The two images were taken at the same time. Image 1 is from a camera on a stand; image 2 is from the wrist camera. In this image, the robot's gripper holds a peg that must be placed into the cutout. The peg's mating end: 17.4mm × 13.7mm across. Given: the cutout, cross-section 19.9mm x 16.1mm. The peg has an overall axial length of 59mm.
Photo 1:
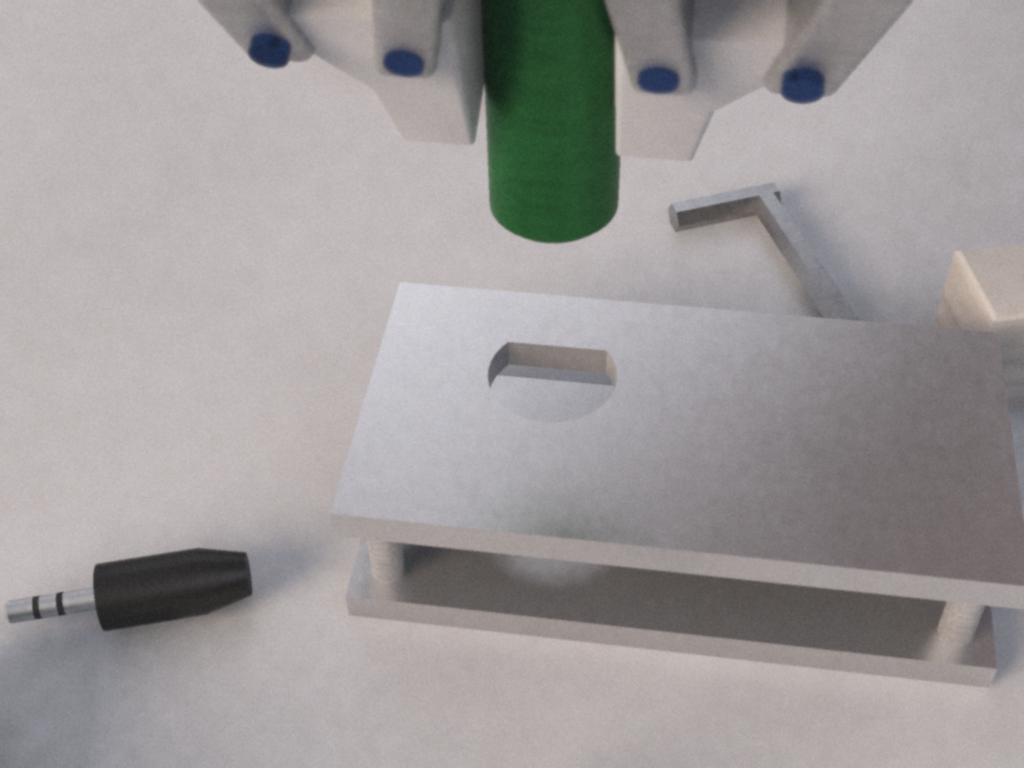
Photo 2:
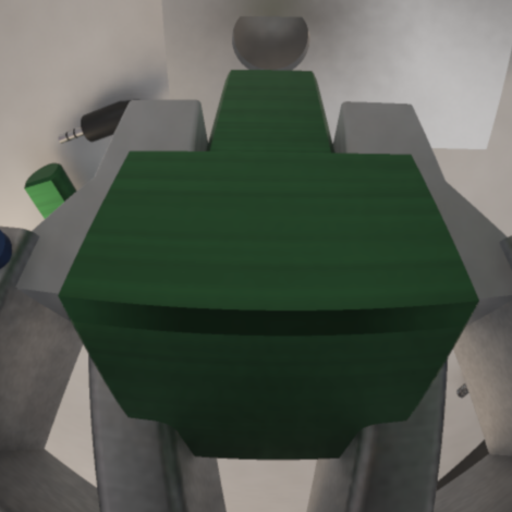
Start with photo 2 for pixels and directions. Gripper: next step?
It's lined up and straight, so guide it straight in.
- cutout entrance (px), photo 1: (552, 374)
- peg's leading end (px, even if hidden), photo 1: (553, 207)
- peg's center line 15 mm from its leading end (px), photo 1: (554, 115)
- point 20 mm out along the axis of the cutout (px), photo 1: (552, 276)
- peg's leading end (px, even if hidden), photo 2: (271, 93)
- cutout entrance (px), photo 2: (270, 39)
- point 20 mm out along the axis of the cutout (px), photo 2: (270, 65)
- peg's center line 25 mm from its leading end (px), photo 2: (270, 167)
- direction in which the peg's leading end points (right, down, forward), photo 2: [0.00, -0.54, 0.84]
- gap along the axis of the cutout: 33.2 mm
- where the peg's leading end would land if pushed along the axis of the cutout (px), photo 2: (272, 42)
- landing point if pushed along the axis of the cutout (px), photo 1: (553, 378)
